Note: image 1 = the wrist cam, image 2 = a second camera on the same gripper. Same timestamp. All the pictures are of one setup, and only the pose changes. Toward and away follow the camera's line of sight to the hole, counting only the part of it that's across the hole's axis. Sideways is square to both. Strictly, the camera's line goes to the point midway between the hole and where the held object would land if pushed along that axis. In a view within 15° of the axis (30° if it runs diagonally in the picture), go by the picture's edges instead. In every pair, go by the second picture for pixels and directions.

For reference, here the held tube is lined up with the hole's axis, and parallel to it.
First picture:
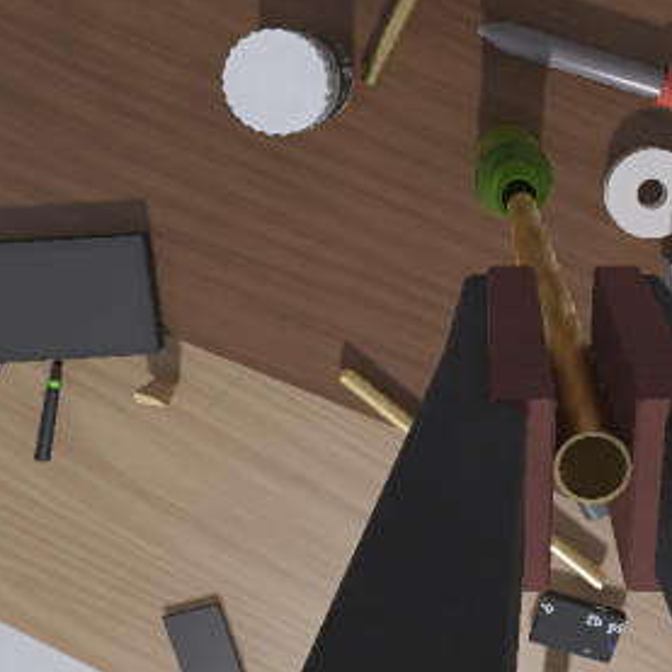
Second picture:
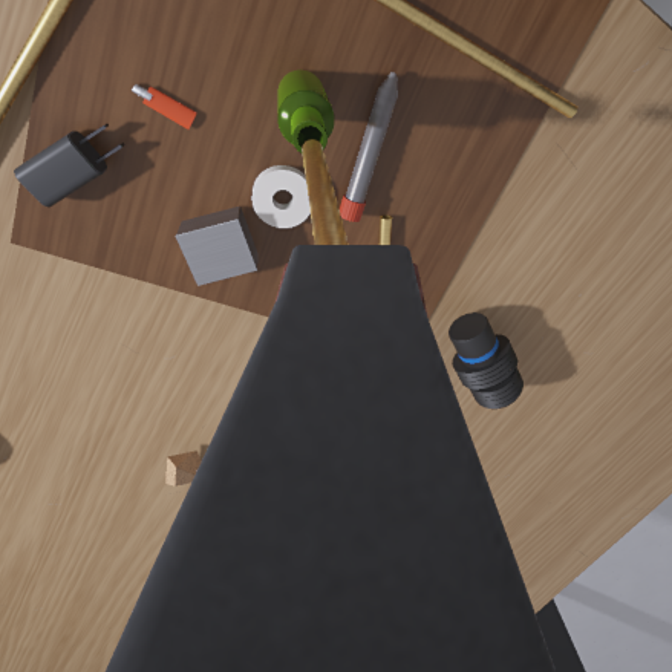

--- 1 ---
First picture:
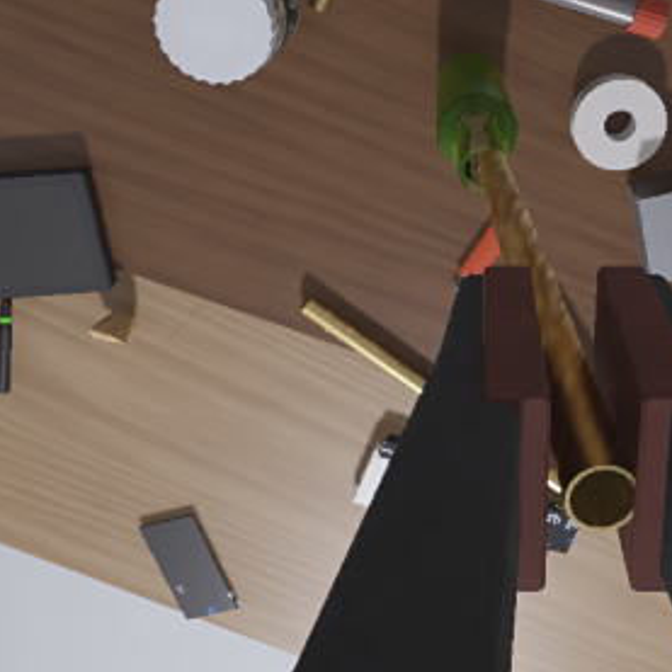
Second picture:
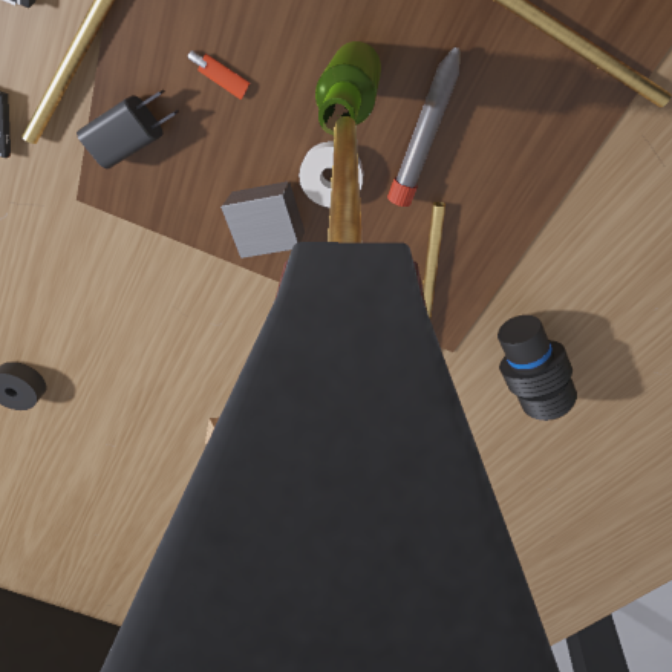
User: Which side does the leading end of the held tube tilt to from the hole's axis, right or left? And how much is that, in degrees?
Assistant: left, 5 degrees

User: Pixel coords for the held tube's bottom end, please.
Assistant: [345, 127]

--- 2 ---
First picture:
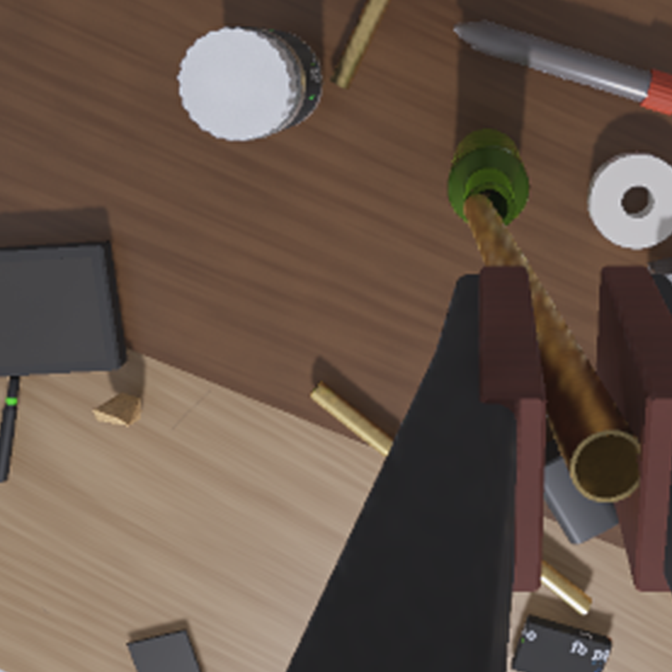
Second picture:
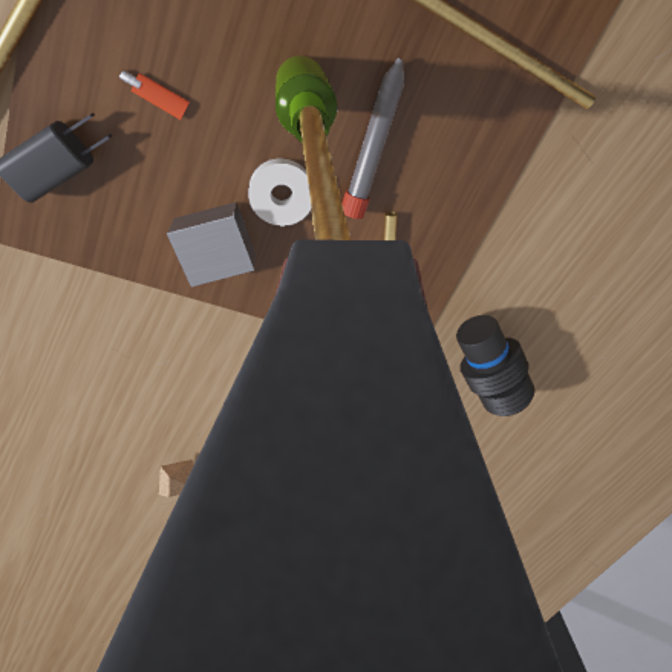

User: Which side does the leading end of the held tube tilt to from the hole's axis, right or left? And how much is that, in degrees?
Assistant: 0 degrees

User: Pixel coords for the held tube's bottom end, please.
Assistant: [310, 117]

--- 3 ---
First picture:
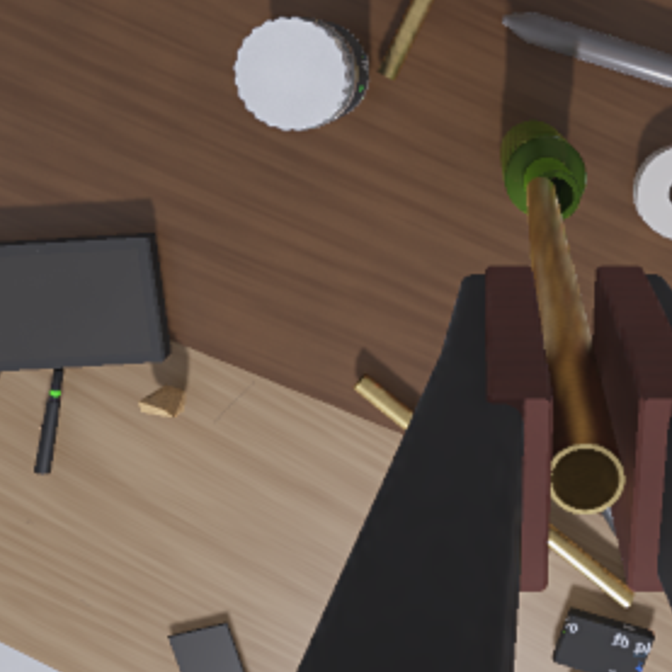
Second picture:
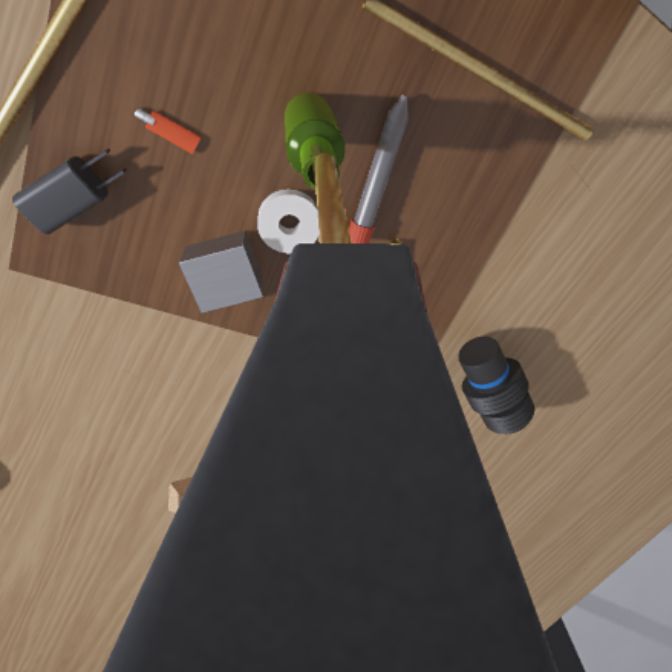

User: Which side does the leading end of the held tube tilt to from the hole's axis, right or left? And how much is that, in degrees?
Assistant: right, 2 degrees

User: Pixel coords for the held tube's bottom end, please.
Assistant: [324, 163]

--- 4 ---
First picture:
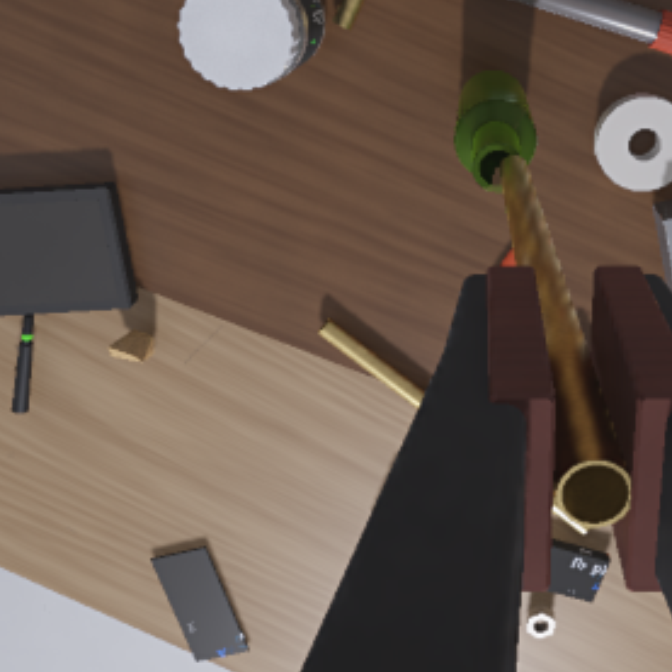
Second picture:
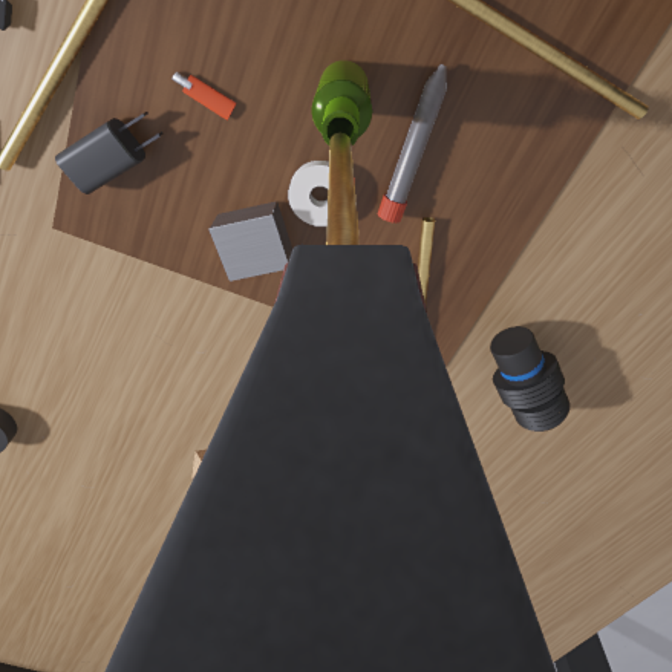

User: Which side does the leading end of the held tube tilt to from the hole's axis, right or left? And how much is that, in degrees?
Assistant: left, 2 degrees

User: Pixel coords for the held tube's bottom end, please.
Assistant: [340, 143]

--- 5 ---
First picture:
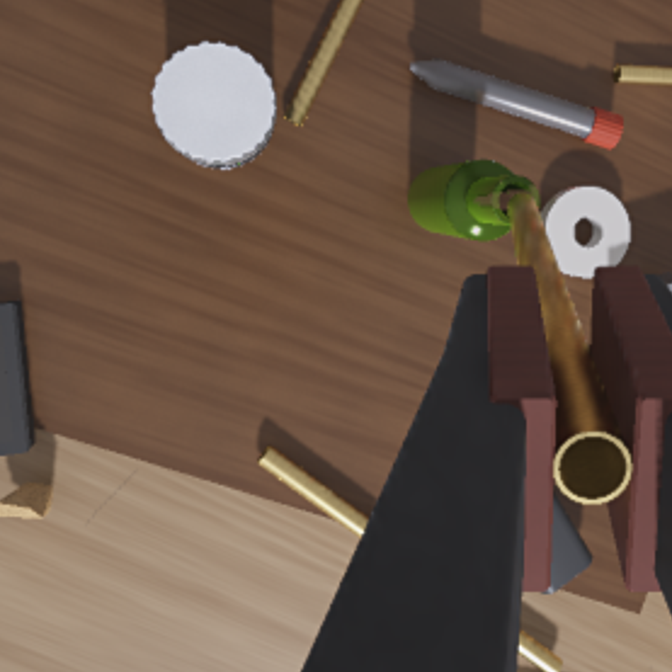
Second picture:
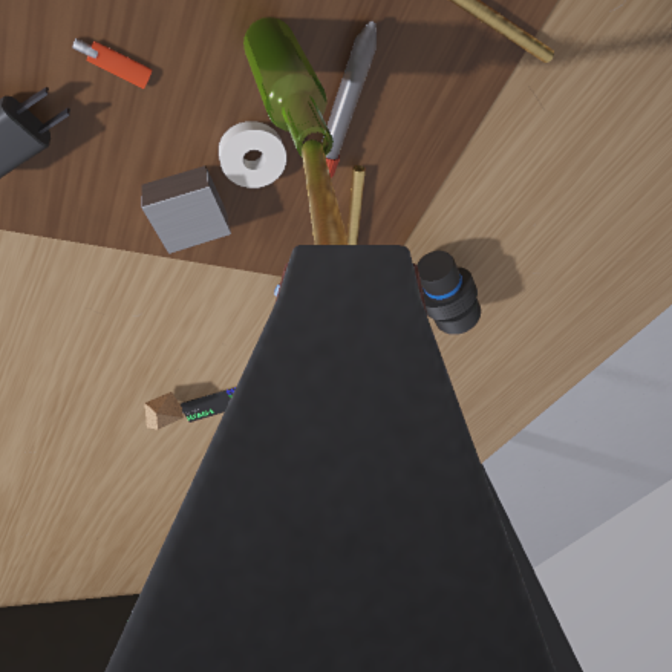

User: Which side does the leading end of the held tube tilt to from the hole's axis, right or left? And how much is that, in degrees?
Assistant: right, 3 degrees

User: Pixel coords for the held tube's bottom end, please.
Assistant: [312, 150]
